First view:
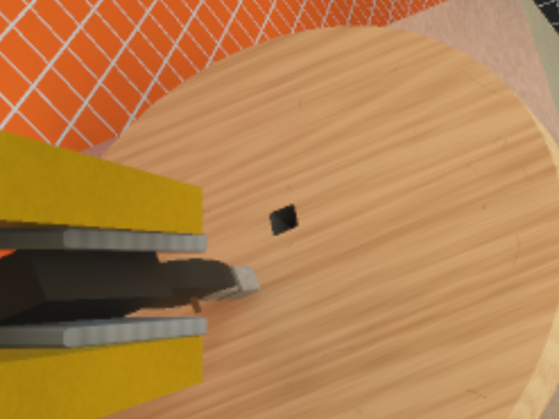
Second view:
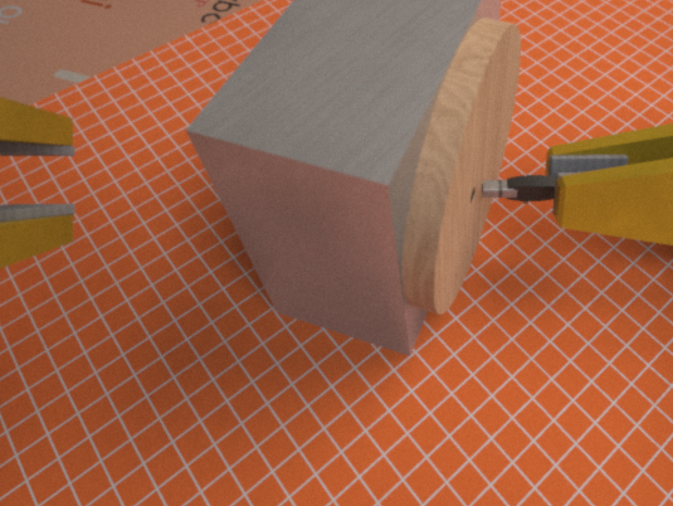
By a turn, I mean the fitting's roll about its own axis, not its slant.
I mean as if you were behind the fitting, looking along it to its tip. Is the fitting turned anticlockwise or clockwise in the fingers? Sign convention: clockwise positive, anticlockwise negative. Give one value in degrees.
-23
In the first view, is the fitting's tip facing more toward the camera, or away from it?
Away
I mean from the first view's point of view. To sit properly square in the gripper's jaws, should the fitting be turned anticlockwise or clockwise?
Clockwise
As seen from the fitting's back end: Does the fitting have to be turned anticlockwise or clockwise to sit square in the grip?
Clockwise
